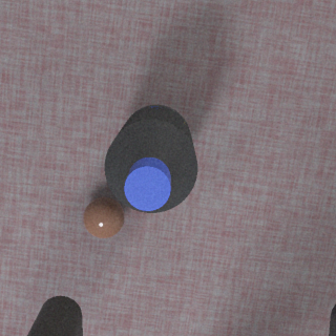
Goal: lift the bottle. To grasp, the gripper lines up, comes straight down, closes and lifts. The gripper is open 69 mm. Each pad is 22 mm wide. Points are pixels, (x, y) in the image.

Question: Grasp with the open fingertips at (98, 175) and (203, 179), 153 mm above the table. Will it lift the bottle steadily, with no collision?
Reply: Yes
